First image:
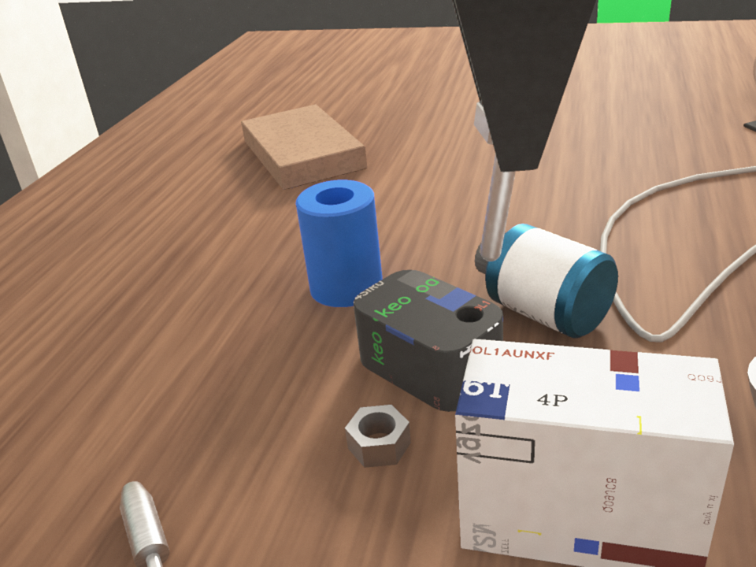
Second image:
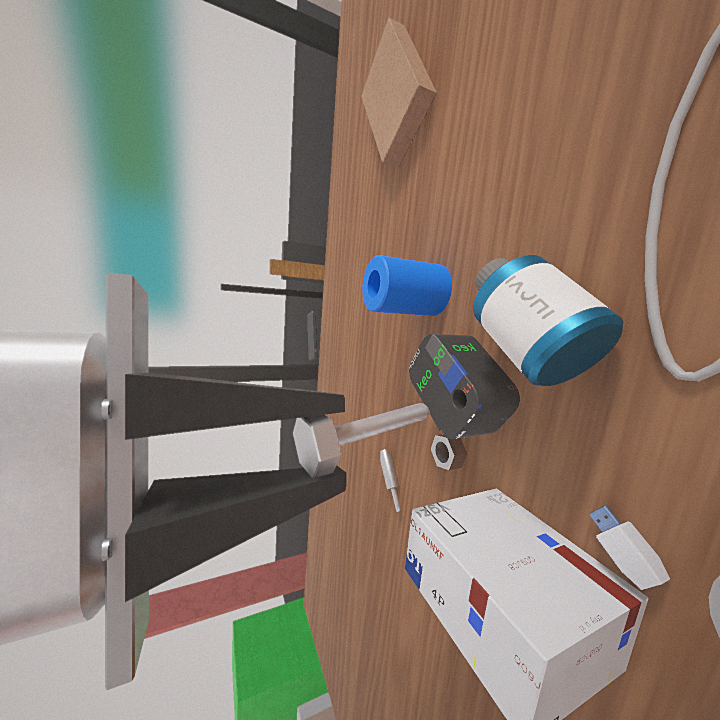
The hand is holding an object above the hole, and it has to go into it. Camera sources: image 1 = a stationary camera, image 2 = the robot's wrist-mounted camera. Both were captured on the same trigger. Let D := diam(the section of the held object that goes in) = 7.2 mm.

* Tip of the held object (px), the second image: (426, 409)
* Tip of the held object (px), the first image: (489, 259)
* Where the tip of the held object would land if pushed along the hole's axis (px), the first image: (489, 317)
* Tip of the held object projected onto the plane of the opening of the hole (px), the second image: (469, 406)

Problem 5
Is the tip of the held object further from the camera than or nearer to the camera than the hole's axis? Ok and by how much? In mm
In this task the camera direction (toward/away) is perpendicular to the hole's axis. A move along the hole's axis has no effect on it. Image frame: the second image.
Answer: Nearer, 6.6 mm

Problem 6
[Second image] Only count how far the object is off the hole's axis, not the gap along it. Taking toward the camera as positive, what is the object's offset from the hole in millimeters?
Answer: 6.6 mm
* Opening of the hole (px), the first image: (469, 314)
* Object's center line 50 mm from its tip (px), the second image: (325, 440)

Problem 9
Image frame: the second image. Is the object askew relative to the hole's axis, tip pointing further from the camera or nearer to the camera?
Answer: Further
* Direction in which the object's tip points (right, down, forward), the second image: [0.84, -0.13, 0.53]
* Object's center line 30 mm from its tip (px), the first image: (501, 186)

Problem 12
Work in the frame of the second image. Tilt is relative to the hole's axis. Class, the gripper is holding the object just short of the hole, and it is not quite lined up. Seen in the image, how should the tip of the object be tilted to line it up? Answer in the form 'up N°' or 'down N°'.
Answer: down 8°

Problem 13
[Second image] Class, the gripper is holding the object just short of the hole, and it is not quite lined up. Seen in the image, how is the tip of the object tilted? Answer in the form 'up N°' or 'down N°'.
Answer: up 8°
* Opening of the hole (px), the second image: (458, 399)
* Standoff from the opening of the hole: 24.9 mm
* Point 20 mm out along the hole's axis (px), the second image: (425, 401)

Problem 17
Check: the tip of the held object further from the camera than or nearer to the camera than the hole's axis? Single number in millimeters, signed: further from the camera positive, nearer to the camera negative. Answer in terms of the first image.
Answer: -2.0

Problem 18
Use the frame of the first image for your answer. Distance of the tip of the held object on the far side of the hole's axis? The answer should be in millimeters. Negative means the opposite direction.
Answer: -2.0

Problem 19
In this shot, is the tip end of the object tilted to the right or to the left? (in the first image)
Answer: It's tilted to the left.
